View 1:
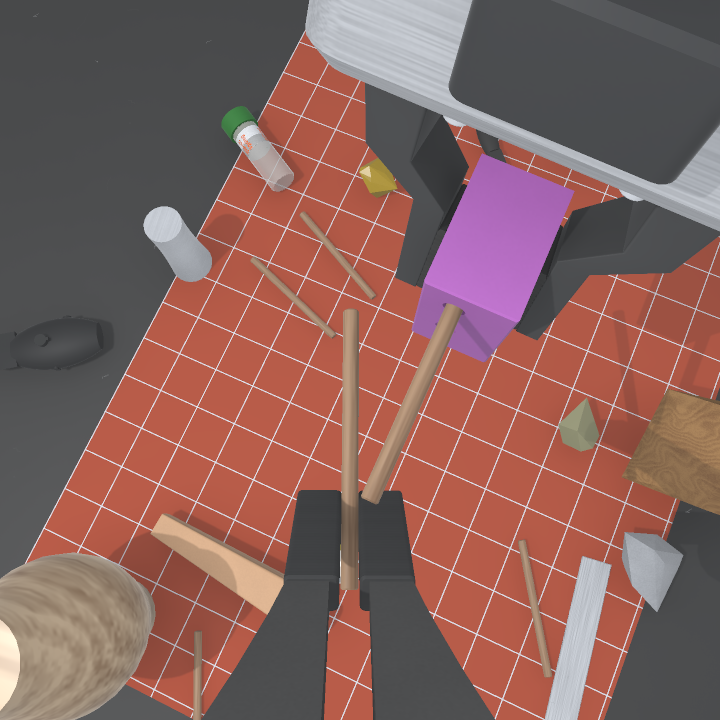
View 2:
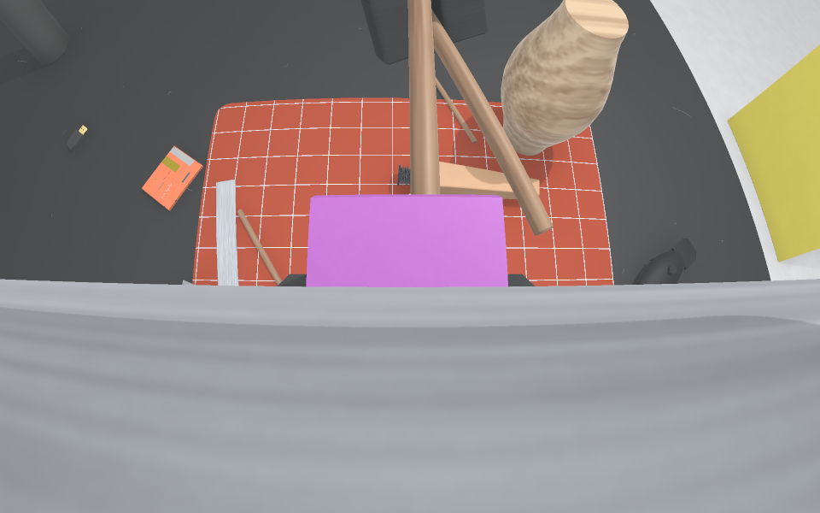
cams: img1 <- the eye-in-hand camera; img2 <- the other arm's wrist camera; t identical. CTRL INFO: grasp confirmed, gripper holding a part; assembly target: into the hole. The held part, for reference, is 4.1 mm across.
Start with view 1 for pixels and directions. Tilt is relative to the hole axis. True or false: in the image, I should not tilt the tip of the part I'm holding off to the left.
True
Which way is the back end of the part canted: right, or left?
It's canted right.
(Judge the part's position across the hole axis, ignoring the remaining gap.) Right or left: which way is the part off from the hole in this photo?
It's off to the left.
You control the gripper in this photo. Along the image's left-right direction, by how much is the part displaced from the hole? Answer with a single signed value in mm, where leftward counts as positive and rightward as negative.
+23.7 mm
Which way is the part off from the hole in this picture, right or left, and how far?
Left, 23.7 mm
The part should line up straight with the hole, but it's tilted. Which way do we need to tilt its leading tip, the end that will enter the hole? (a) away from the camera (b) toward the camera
b
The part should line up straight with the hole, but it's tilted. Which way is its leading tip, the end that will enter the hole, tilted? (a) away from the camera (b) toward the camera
a
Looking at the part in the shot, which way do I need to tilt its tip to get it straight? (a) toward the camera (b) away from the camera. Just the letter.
a
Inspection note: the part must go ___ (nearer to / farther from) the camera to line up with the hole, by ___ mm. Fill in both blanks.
Nearer to, 5.4 mm
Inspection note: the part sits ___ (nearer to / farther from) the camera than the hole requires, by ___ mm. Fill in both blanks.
Farther from, 5.4 mm
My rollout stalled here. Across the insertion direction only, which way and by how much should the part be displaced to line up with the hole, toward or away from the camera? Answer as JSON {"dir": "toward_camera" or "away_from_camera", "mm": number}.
{"dir": "toward_camera", "mm": 5.4}
